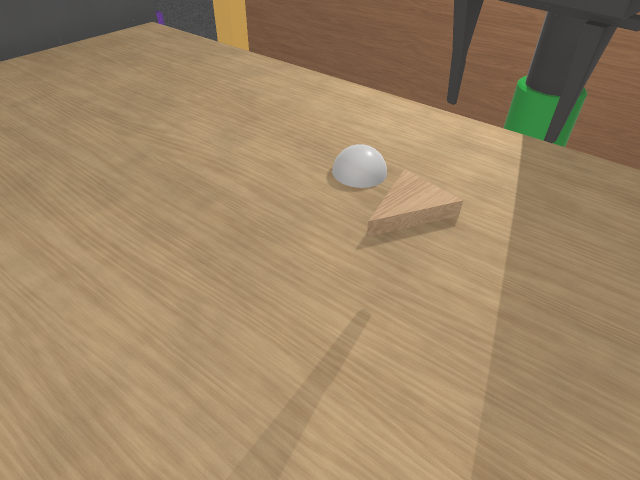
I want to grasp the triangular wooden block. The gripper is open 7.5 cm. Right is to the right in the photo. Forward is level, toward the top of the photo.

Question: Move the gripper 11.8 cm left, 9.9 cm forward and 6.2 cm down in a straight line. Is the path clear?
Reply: Yes
